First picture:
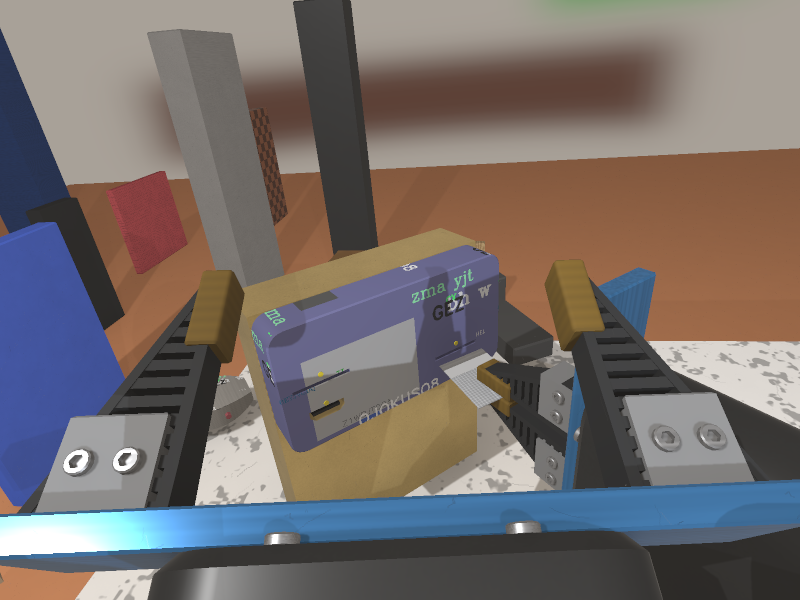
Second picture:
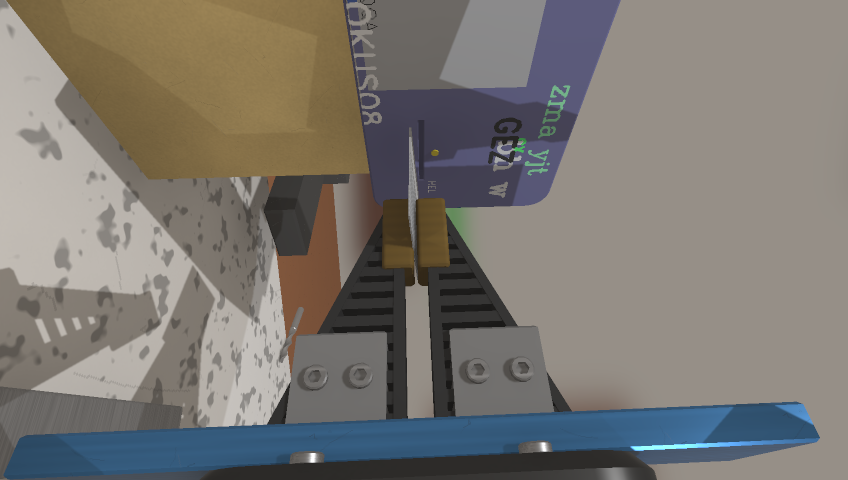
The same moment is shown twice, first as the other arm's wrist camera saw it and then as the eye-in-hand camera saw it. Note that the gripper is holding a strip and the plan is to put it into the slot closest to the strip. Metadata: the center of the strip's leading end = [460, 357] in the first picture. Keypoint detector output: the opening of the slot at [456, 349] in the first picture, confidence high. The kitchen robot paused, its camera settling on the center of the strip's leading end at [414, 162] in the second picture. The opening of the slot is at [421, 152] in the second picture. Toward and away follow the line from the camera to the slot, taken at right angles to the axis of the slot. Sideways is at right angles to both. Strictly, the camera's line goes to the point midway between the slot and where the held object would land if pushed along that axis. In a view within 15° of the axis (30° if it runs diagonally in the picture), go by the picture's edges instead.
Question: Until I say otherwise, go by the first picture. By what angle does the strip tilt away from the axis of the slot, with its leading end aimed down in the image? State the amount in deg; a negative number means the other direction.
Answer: -7
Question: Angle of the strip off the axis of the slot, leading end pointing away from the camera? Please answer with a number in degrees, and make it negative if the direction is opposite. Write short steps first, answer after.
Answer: Leading end at [460, 357]
30 mm back along its center line: [501, 396]
If it were straight, that would be at [510, 391]
The difference has a component of 3.5 px toward the camera
At about 1.45 px/mm, that's 3.5 / 1.45 = 2.4 mm
Its tail end leans asin(2.4 / 30) = 5° that way, so its leading end points away from the camera
Final answer: 5
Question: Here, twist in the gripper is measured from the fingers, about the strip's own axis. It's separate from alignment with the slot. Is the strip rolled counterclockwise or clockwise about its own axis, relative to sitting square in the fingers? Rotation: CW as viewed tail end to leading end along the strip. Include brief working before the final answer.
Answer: Across its leading end, its midline runs from [440, 366] to [480, 349]
Square in the fingers, that would run from [440, 364] to [480, 350]
So it's rolled about 4° counterclockwise
Final answer: counterclockwise
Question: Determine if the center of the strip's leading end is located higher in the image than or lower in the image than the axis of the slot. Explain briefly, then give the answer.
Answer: Leading end at [460, 357], slot at [456, 349]
Gap along the axis ≈ 3.6 mm
Pushed straight in, it lands at [455, 353]
Its miss has a component of 3.4 px down in the image
Scale that way ≈ 2.25 px/mm
Offset = 3.4 / 2.25 = 1.5 mm
Final answer: lower
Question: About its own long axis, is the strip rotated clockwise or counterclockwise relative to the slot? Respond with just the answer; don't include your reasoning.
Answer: counterclockwise
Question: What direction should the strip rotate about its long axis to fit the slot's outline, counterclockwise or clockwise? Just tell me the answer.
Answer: clockwise
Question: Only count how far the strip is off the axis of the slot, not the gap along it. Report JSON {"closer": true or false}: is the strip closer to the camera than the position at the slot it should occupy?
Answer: {"closer": false}
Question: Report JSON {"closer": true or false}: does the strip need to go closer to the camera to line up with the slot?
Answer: {"closer": true}
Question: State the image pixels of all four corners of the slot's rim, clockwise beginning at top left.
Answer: [435, 358], [475, 339], [475, 342], [436, 360]
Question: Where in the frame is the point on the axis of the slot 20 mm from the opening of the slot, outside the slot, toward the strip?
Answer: [486, 370]
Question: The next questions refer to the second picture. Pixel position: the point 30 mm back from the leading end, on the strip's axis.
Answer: [413, 248]
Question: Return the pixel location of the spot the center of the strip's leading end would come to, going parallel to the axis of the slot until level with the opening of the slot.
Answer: [413, 152]
